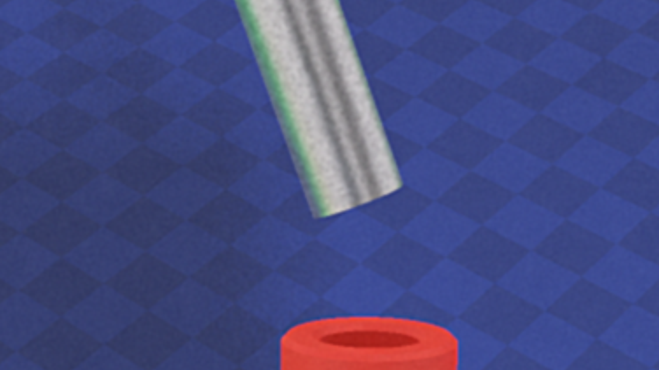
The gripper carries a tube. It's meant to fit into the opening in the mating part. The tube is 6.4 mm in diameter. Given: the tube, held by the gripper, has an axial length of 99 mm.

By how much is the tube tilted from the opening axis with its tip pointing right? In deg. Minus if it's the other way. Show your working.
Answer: Tip at (358, 201)
10 mm back along its center line: (306, 56)
If it were straight, that would be at (361, 47)
The difference has a component of 54.5 px left
At about 15.3 px/mm, that's 54.5 / 15.3 = 3.6 mm
Its tail end leans asin(3.6 / 10) = 21° that way, so its tip points right
Answer: 21

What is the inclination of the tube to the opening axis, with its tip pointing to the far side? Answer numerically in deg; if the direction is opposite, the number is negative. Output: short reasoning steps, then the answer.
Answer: If it were straight, the tube would be seen about 81° from end-on
It's seen about 85° from end-on
Its tail end leans 85 - 81 = 4° to the far side, so its tip points to the near side
Answer: -4

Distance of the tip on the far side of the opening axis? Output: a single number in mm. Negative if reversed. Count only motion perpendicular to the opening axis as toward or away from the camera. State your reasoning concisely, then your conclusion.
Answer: Tip at (358, 201), opening at (369, 335)
Gap along the axis ≈ 8.4 mm
Pushed straight in, it lands at (355, 324)
Its miss has a component of 10.7 px to the far side
Scale that way ≈ 3.26 px/mm
Offset = 10.7 / 3.26 = 3.3 mm
Answer: 3.3

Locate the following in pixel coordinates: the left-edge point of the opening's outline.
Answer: (318, 334)

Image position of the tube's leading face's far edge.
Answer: (359, 196)

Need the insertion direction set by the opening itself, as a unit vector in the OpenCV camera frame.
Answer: [0.00, 0.95, 0.30]
